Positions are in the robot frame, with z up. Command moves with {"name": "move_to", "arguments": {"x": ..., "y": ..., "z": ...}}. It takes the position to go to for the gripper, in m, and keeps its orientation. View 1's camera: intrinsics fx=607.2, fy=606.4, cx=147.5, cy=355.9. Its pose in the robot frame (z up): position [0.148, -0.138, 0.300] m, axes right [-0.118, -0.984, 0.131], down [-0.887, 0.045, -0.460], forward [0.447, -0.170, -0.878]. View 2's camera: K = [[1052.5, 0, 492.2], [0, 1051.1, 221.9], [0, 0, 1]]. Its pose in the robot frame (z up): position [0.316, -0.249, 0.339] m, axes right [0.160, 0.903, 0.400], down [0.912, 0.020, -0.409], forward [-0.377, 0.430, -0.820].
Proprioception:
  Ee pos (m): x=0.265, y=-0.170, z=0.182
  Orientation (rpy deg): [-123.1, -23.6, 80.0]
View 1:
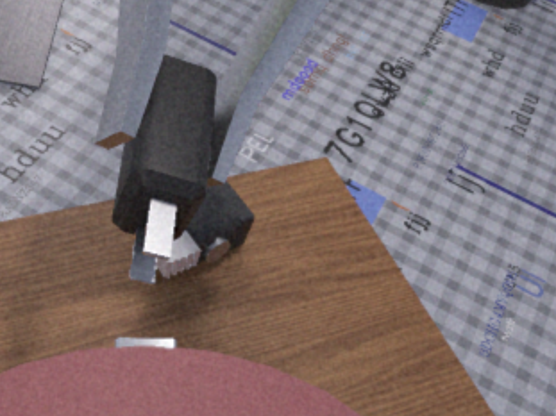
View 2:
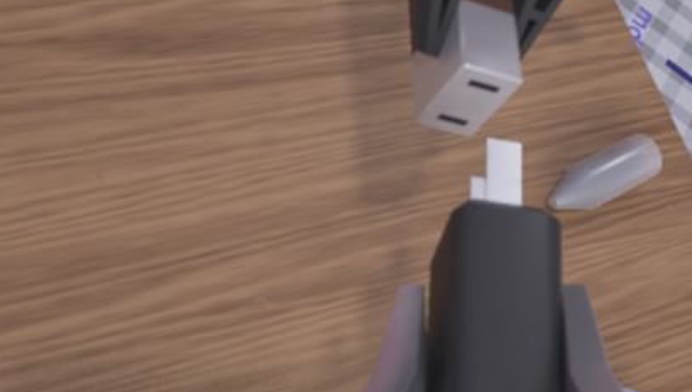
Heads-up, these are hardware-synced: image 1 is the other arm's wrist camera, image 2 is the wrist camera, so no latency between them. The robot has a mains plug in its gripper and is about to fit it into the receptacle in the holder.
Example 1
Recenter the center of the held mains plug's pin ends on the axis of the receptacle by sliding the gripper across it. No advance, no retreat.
{"name": "move_to", "arguments": {"x": 0.266, "y": -0.171, "z": 0.174}}
